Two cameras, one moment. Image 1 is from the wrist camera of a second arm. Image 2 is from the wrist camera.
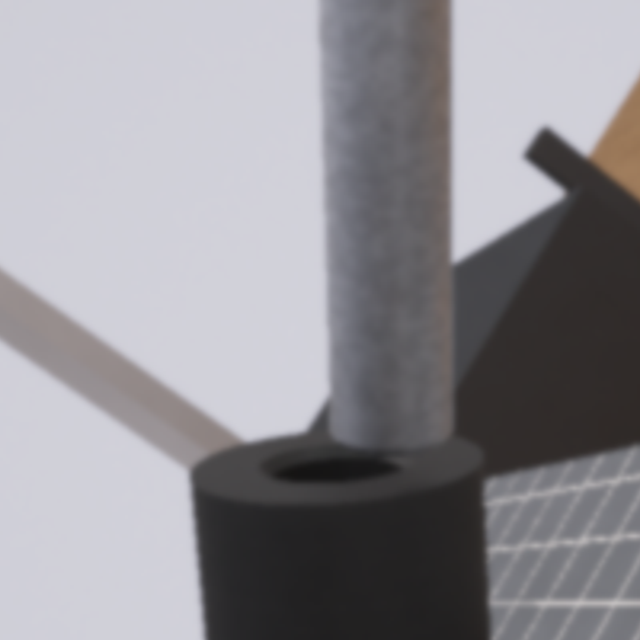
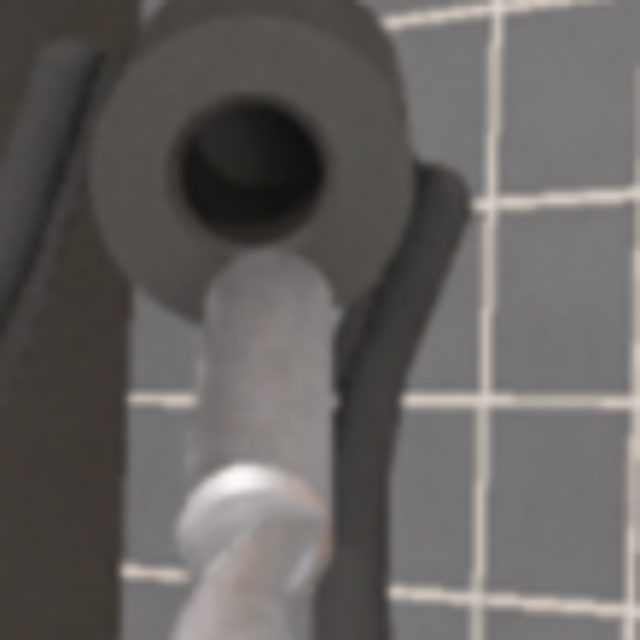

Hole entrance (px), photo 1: (336, 462)
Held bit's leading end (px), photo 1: (391, 440)
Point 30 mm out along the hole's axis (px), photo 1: (312, 100)
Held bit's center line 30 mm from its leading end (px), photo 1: (385, 50)
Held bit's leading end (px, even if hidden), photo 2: (270, 304)
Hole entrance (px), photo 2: (252, 178)
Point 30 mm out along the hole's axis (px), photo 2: (237, 271)
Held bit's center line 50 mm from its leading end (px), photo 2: (251, 602)
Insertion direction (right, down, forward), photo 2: [0.00, -0.29, 0.96]
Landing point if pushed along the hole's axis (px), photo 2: (271, 293)
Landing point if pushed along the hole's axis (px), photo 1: (394, 484)
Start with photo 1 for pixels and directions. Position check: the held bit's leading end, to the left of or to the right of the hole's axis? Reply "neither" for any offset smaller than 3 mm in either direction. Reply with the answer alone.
Right
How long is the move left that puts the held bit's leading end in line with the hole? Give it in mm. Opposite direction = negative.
4.6
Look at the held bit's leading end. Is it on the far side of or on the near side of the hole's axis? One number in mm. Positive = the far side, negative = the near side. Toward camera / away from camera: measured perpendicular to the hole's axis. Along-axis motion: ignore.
-8.0
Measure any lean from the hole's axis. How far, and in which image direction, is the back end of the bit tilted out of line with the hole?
2° to the right
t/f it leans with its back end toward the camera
true
